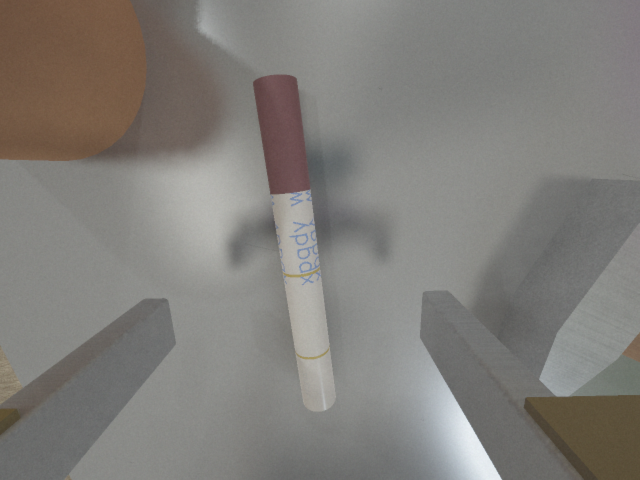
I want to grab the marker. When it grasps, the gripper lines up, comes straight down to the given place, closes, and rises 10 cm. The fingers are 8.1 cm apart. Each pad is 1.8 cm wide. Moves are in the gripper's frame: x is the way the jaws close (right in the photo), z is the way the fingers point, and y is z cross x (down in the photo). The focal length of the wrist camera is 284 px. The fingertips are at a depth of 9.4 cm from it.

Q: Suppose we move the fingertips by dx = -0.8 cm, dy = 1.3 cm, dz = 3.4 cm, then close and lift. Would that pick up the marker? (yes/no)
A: yes

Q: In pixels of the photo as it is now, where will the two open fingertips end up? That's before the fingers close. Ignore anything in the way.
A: (199, 307) and (376, 302)

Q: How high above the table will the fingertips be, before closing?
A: 0.5 cm

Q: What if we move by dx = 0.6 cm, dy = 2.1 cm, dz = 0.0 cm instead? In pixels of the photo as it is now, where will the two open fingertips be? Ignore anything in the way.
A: (202, 374) and (434, 368)

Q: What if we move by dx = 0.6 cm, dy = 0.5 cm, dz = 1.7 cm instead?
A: (213, 308) and (419, 303)

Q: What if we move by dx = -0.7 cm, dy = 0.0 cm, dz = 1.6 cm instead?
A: (178, 298) and (386, 293)
